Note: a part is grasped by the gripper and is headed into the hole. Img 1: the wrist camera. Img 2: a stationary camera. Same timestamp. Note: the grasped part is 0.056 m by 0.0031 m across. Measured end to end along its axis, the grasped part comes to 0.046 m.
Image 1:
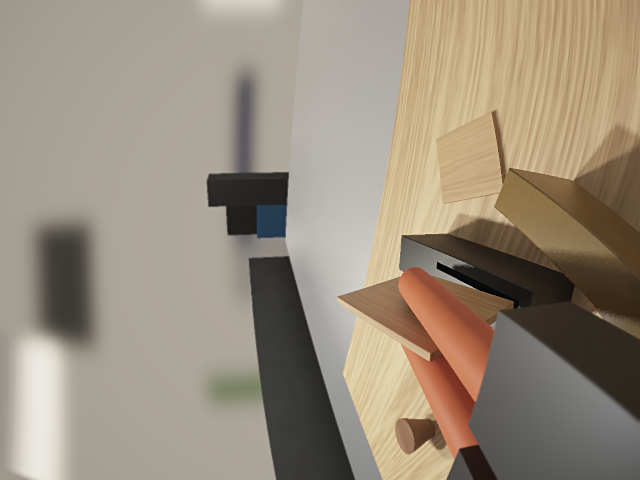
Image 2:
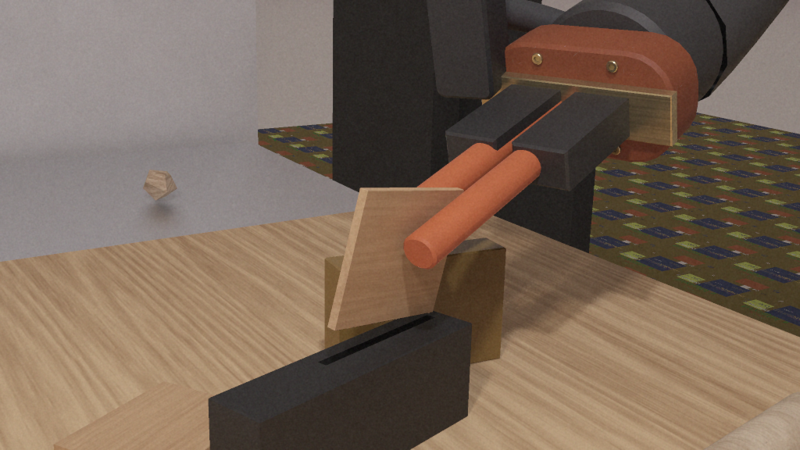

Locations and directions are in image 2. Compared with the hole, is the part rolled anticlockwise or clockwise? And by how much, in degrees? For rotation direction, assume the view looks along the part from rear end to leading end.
Anticlockwise, 3°
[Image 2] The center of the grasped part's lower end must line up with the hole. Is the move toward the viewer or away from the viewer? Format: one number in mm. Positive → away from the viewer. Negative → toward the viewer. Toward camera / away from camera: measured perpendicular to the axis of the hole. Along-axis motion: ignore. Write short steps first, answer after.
Image 2: leading end at [383, 319], hole at [380, 338]
Image 1: leading end at [459, 287], hole at [472, 282]
Let g be the gap along the axis, d the offset away from image 2's camera, and s the offset to the right in image 2
s ≈ 1.0 mm
In image 2 it looks 6.4 mm out along the axis: 0.92 g + 0.39 d = 6.4
In image 1 it looks 5.8 mm out along the axis: 0.74 g - 0.65 d - 0.18 s = 5.8
Solving: g = 7.3 mm, d = -0.9 mm
Final answer: 0.9
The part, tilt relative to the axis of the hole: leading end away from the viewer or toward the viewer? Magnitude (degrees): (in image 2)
Toward, 4°
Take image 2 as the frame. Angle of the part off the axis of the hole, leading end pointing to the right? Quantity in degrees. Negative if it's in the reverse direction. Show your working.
Leading end at [383, 319]
30 mm back along its center line: [404, 235]
If it were straight, that would be at [385, 234]
The difference has a component of 19.1 px to the right
At about 3.01 px/mm, that's 19.1 / 3.01 = 6.3 mm
Its rear end leans asin(6.3 / 30) = 12° that way, so its leading end points to the left
Final answer: -12
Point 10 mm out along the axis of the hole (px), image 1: [455, 285]
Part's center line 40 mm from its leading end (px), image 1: [388, 318]
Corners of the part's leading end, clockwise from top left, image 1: [417, 270], [514, 301], [513, 308], [417, 276]
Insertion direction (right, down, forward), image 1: [0.97, -0.04, 0.25]
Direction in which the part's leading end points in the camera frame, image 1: [0.90, -0.19, 0.40]
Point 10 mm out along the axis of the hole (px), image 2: [380, 311]
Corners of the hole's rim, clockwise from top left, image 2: [317, 362], [427, 314], [435, 317], [326, 365]
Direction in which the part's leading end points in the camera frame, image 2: [-0.23, 0.95, 0.20]
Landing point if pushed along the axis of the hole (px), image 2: [383, 339]
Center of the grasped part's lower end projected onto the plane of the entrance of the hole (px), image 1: [471, 285]
